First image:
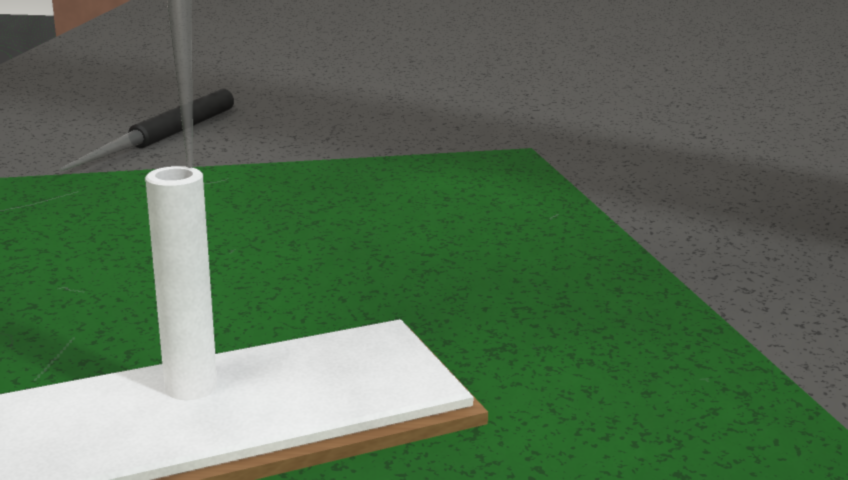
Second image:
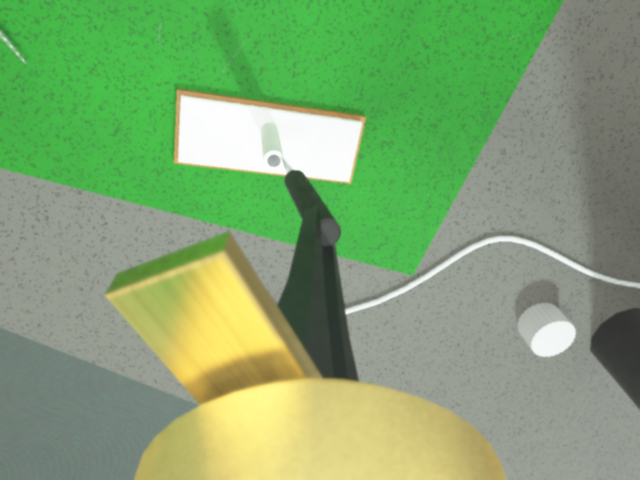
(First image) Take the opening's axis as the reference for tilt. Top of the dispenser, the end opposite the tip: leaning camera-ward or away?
Away
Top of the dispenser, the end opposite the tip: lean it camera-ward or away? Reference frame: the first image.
Camera-ward
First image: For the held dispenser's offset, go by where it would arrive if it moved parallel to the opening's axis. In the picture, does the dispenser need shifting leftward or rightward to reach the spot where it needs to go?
It needs shifting leftward.
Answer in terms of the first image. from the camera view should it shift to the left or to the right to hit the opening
to the left
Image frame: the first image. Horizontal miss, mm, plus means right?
3.4 mm
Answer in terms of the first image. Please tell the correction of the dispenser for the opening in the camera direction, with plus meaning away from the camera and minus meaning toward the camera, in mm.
-3.5 mm
